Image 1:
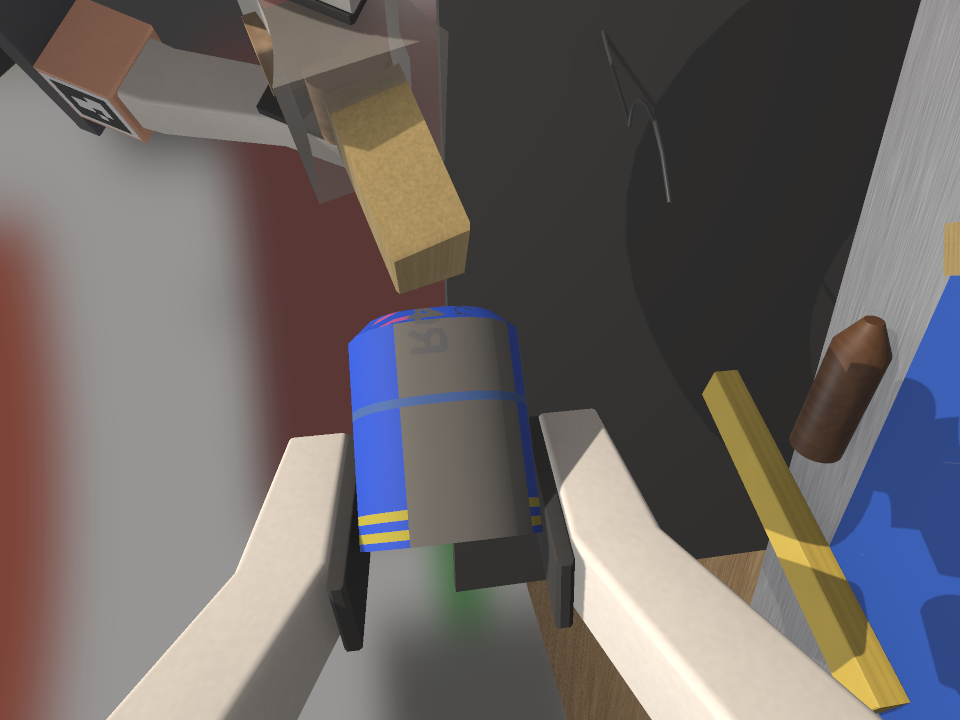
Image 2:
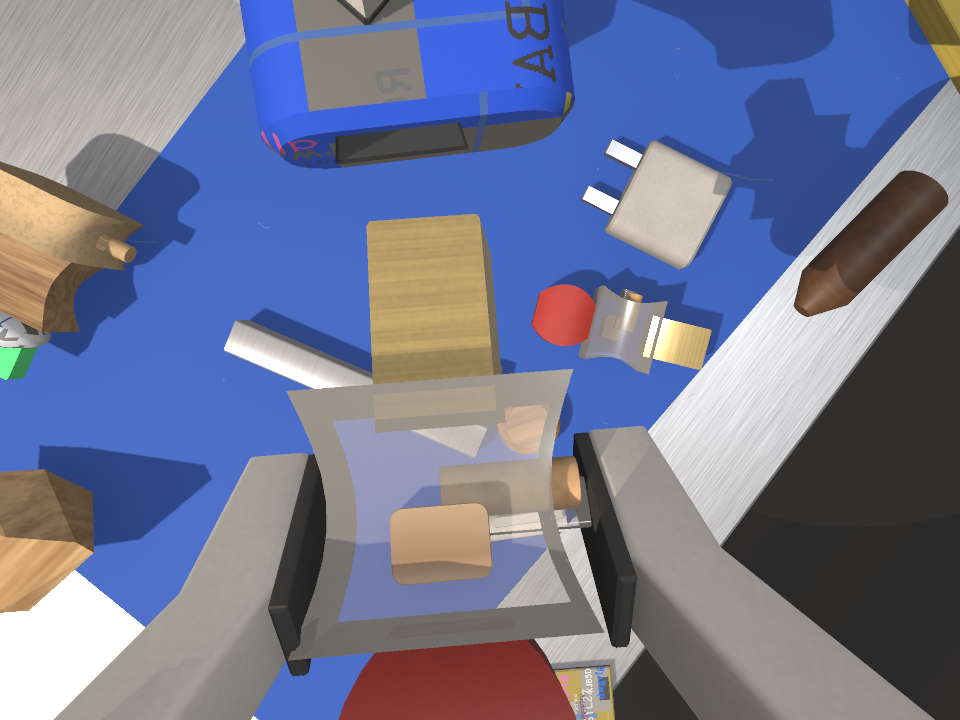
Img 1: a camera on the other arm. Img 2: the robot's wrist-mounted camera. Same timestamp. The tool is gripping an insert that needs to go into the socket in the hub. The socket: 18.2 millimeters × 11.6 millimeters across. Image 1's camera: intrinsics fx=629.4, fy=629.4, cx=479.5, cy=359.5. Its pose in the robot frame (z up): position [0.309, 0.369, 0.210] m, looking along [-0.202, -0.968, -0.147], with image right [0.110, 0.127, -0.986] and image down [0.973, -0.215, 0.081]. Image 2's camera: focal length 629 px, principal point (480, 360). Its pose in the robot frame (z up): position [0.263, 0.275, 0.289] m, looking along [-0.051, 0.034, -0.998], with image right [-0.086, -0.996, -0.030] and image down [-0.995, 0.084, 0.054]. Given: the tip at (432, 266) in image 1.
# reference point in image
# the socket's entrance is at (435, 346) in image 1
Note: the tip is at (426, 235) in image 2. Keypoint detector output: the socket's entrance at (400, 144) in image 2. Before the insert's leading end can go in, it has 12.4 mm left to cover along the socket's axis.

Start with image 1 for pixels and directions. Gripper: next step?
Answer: Swing the insert's rear end 17 degrees to the right and 4 degrees away from the viewer, pivoting on its tip. Roll it 2 degrees clockwise, as seen from its rear end. Shift the insert 0.6 mm to the left and 1.7 mm toward the viewer. Then slide it straight in.
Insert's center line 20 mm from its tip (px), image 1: (381, 146)
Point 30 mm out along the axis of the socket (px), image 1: (417, 151)
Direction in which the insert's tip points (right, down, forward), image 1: [0.39, 0.91, -0.16]
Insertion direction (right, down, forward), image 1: [0.11, 0.96, -0.25]
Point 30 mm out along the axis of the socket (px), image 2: (431, 364)
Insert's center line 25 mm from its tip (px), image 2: (438, 416)
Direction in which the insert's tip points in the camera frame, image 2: [-0.08, -0.97, 0.24]
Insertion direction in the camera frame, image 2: [-0.13, -0.99, -0.06]
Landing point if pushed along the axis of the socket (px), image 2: (413, 143)
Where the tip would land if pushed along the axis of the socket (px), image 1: (440, 349)

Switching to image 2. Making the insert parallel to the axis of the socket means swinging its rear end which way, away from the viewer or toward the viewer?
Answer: Away

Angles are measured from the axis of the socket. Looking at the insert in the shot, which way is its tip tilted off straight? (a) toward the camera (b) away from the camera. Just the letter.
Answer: b
